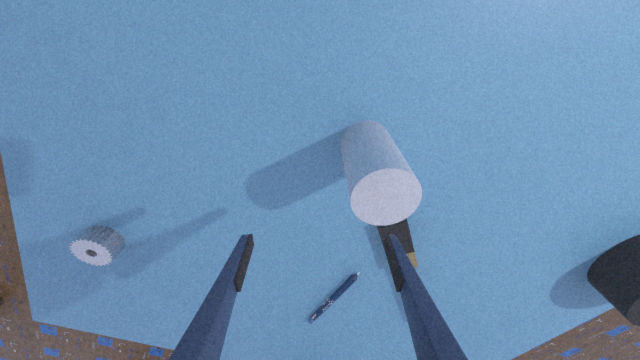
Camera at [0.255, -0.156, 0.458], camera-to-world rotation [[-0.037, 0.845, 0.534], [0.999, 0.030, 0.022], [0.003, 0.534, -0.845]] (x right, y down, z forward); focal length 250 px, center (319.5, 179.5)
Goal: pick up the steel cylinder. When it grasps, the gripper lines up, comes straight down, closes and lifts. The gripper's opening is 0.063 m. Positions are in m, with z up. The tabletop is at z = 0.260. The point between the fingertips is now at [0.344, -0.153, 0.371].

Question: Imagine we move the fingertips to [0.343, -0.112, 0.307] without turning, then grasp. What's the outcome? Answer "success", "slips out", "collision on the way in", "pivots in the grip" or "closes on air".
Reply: success
